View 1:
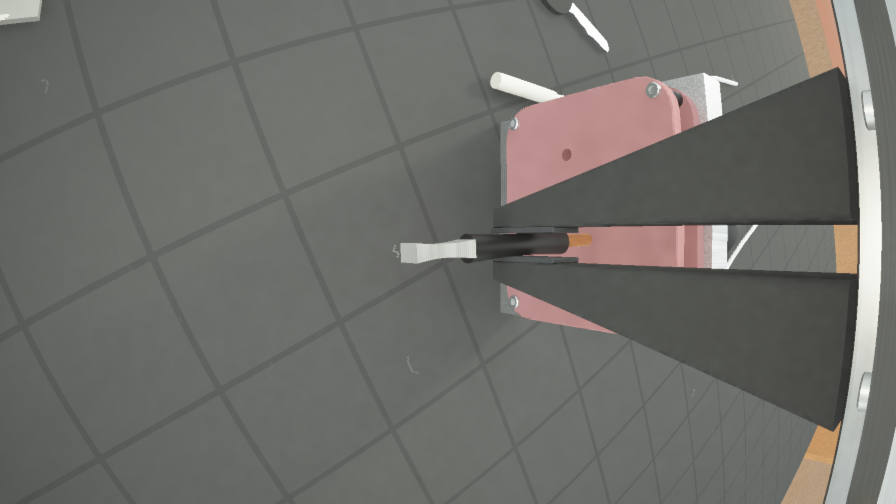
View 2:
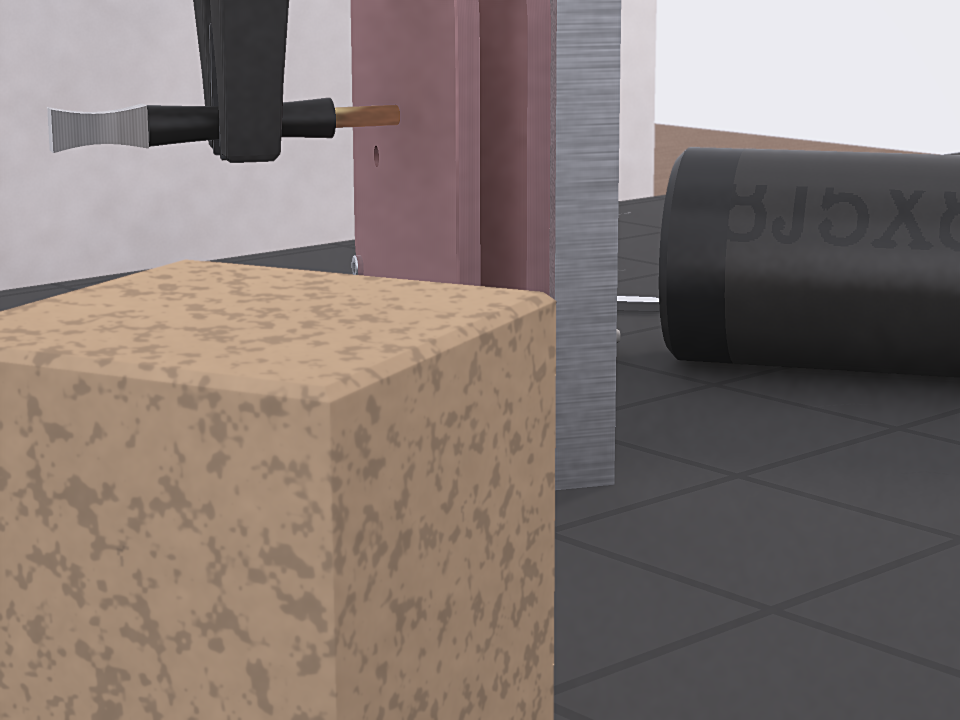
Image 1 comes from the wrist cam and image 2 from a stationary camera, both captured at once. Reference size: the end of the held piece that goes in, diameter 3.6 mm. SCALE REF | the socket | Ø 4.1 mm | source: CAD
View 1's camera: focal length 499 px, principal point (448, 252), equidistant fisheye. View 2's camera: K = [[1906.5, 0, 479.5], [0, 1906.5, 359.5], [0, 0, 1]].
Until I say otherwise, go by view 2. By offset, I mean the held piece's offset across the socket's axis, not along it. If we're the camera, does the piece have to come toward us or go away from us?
away from us
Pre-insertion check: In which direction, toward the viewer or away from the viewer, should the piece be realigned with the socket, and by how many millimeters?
Away from the viewer, 28 mm
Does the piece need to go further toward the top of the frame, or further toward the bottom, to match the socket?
Further toward the bottom
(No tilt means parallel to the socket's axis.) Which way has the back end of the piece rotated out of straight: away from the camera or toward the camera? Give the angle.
Toward the camera, 3.2°
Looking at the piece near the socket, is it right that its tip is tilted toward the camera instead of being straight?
No
